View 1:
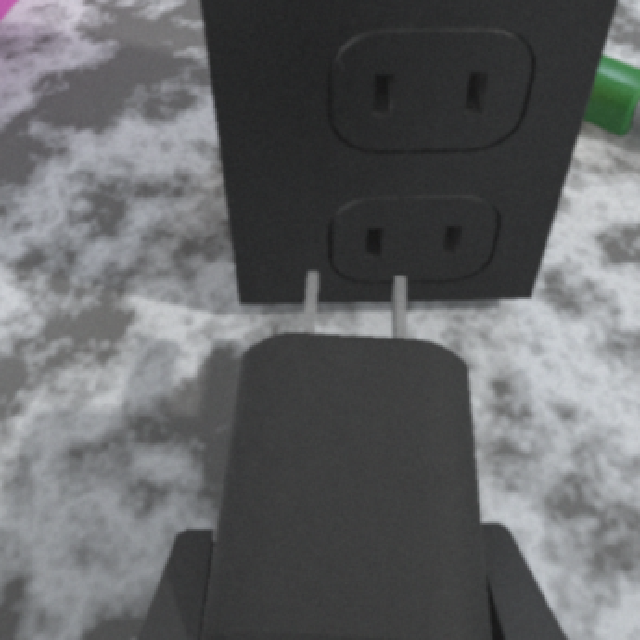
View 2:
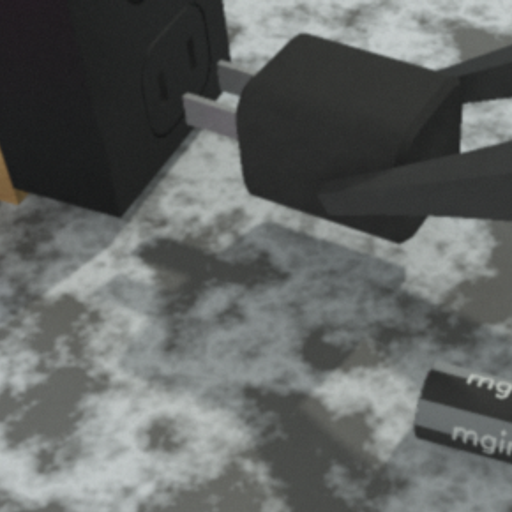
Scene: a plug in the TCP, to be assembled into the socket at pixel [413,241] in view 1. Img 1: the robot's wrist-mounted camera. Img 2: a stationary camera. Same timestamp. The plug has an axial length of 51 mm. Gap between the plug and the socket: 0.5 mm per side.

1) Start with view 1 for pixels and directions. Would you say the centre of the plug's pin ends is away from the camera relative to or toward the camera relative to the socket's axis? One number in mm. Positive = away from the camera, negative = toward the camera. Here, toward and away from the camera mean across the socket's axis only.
-5.7
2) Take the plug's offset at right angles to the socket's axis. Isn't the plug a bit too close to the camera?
Yes
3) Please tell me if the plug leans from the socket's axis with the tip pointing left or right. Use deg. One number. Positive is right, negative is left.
+4.4
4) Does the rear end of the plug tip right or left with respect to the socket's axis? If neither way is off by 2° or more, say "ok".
left
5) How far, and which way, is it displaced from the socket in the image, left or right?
9.5 mm left
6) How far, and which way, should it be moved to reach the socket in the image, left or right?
9.5 mm right
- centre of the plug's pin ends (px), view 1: [355, 285]
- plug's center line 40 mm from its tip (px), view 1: [346, 575]
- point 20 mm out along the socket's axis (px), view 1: [427, 348]
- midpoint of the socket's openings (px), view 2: [177, 70]
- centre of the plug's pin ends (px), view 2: [202, 91]
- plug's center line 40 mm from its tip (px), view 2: [381, 146]
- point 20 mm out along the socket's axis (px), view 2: [263, 91]
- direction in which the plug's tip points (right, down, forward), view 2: [-0.90, -0.34, 0.26]
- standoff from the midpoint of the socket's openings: 11.9 mm
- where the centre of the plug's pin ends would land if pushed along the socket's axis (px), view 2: [150, 78]
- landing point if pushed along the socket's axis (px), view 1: [352, 224]
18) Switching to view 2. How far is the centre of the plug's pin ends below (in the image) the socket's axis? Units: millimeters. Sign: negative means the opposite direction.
+2.8
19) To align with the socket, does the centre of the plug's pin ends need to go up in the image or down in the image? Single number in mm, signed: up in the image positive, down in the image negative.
+2.8
